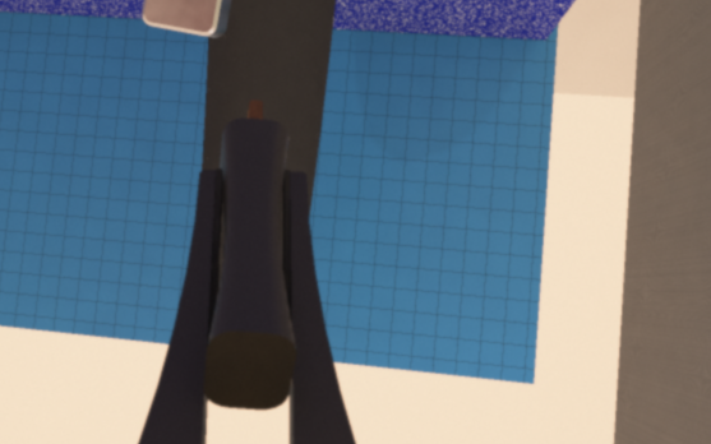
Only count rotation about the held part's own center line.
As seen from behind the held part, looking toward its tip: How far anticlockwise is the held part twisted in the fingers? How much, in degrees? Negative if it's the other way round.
-4
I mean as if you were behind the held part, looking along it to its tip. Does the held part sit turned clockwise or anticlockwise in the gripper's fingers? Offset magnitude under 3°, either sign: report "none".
clockwise
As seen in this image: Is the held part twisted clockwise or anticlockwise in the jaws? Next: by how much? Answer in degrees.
clockwise, 4°
